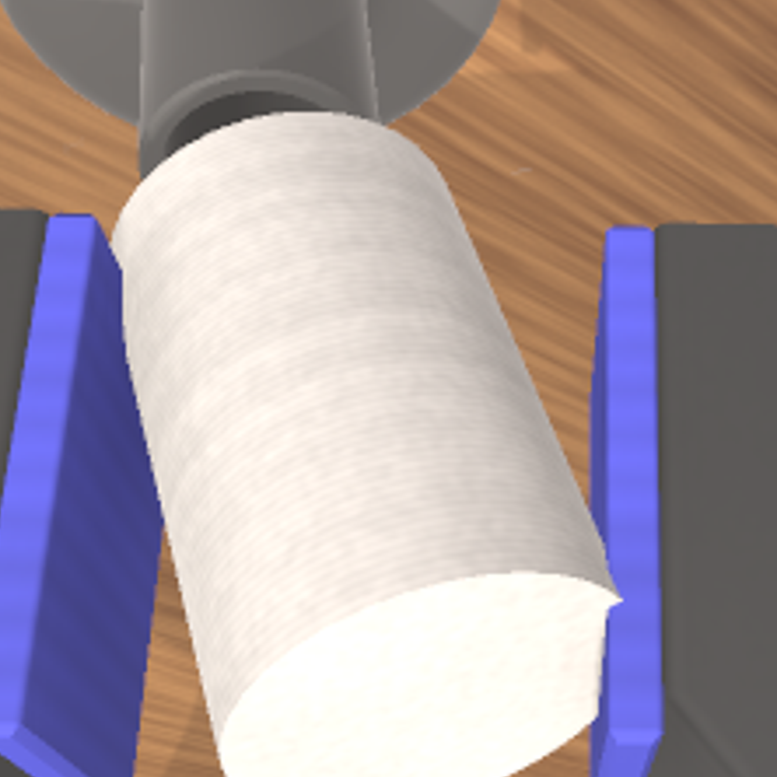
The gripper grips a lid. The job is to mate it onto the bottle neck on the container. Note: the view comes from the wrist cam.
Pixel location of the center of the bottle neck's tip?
[263, 171]
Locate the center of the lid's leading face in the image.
[285, 248]
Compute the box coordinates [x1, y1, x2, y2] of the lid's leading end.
[107, 108, 450, 368]
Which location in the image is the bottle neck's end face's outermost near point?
[257, 72]
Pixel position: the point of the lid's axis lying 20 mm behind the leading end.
[373, 512]
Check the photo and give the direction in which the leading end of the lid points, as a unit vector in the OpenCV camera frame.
[-0.33, -0.75, 0.57]
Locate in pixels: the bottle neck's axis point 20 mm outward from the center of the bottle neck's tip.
[274, 421]
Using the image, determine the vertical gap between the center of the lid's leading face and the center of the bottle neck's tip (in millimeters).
7.1
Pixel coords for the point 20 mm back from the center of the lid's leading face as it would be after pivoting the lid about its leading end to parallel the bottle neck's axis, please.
[300, 524]
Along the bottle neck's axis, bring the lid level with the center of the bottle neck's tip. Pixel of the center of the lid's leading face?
[281, 168]
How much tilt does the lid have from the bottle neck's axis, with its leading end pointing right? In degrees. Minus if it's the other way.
-11
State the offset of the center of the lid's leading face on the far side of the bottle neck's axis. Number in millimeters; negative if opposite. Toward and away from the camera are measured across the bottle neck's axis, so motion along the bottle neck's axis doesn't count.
-0.2
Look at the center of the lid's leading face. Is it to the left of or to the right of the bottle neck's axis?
Right
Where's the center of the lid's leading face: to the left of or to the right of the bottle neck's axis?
Right
